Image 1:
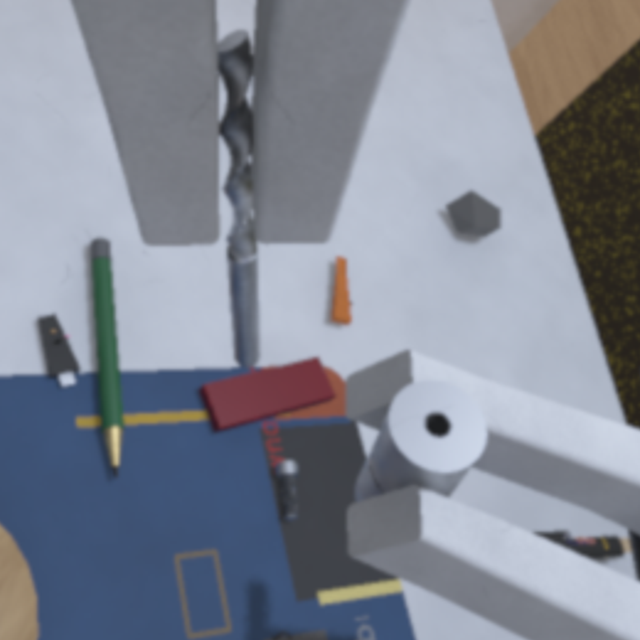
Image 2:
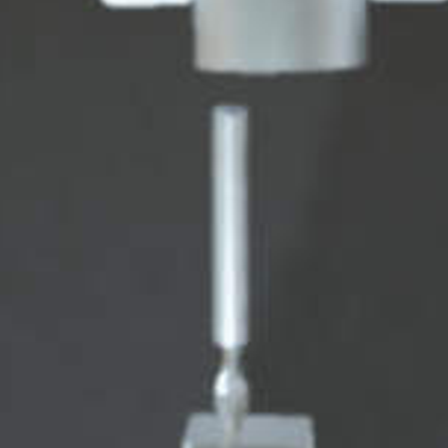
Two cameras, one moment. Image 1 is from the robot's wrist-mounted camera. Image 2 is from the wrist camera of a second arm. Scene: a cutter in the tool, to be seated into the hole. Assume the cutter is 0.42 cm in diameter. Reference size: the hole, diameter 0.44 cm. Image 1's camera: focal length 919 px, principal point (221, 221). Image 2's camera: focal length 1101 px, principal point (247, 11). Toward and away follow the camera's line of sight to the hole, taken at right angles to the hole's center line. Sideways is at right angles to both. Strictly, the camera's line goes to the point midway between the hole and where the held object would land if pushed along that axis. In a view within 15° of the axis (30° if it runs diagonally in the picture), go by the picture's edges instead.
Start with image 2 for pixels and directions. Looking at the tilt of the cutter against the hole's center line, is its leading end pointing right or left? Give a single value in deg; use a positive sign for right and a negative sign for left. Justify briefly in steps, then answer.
Leading end at (230, 108)
30 mm back along its center line: (230, 344)
If it were straight, that would be at (236, 351)
The difference has a component of 6.3 px left
At about 8.07 px/mm, that's 6.3 / 8.07 = 0.8 mm
Its rear end leans asin(0.8 / 30) = 2° that way, so its leading end points right
So: +2
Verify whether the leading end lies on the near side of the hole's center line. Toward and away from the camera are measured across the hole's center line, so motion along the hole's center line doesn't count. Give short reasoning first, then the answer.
Image 2: leading end at (230, 108), hole at (281, 63)
Image 1: leading end at (247, 357), hole at (437, 424)
Let g be the gap along the axis, d the offset away from image 2's camera, and s the offset to the right in image 2
s ≈ -5.5 mm
In image 2 it looks 5.3 mm out along the axis: 1.0 g - 0.08 d = 5.3
In image 1 it looks -30.1 mm across the axis (right is positive): -0.86 d + 0.51 s = -30.1
Solving: g = 7.8 mm, d = 31.7 mm
So: no
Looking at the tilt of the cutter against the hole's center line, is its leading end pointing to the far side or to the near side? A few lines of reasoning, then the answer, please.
Leading end at (230, 108)
30 mm back along its center line: (230, 344)
If it were straight, that would be at (236, 351)
The difference has a component of 6.9 px to the far side
At about 2.74 px/mm, that's 6.9 / 2.74 = 2.5 mm
Its rear end leans asin(2.5 / 30) = 5° that way, so its leading end points to the near side
So: near side
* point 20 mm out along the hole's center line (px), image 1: (469, 369)
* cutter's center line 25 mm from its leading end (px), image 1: (242, 268)
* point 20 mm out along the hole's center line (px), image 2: (287, 277)
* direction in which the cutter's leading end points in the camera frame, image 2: [0.00, -0.99, -0.12]
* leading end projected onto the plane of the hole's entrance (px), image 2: (228, 43)
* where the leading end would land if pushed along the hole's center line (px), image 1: (244, 378)
